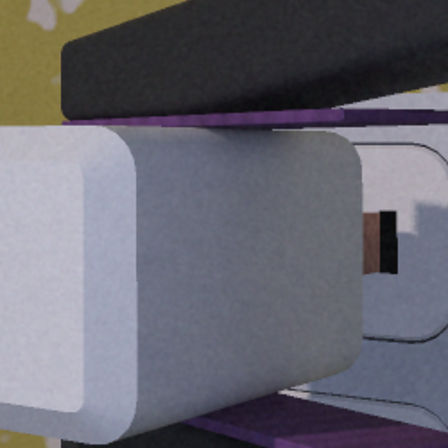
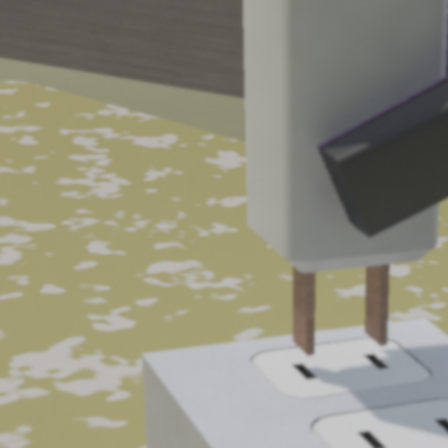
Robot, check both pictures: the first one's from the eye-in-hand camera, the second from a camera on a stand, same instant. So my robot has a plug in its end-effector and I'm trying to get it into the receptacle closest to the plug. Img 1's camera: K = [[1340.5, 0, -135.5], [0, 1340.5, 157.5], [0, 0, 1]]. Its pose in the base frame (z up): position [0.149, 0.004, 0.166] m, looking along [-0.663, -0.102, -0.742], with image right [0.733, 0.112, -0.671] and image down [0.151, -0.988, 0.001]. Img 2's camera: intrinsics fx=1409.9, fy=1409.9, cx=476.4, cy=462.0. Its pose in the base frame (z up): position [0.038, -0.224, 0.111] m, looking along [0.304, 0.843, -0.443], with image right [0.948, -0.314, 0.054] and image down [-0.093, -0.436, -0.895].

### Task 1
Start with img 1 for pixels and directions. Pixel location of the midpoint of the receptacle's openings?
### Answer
(330, 239)

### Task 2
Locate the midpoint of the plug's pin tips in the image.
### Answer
(316, 239)

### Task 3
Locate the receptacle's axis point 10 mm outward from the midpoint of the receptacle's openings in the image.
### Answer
(291, 244)

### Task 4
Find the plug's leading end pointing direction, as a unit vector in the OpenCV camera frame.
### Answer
[0.67, 0.00, 0.74]

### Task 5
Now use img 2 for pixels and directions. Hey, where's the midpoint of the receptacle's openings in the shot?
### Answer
(340, 366)

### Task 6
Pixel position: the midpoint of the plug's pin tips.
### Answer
(340, 345)

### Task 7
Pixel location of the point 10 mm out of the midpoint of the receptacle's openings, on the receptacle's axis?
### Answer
(341, 309)

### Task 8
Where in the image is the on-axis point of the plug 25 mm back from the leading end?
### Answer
(342, 196)

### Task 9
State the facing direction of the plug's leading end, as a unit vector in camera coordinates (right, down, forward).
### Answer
[-0.06, 0.89, 0.45]

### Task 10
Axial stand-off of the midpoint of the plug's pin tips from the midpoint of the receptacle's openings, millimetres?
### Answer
3.7 mm

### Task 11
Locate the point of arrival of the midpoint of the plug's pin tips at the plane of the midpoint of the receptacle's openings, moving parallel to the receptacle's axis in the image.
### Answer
(339, 365)

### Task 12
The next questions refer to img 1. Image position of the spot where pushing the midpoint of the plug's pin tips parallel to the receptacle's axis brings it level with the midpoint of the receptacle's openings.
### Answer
(330, 237)

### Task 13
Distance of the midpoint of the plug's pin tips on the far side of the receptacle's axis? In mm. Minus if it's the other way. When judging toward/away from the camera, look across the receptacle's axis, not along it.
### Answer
0.0

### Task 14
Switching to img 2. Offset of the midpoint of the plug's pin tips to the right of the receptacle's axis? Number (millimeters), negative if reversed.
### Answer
-0.2
